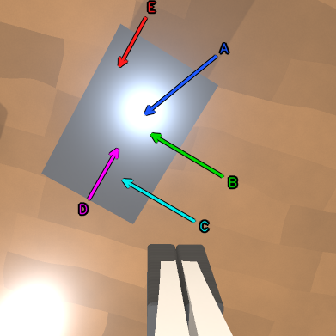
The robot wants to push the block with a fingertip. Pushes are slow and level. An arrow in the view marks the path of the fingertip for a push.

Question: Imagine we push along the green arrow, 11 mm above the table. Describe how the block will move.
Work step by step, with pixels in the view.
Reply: The push goes from (222, 176) to (152, 134).
In the view, it goes mostly left.
The center of mass is at (130, 126).
The push's line passes through the center of mass.
Pushing left, through the center of mass, slides it with almost no turn.
Answer: It slides along with almost no turn.
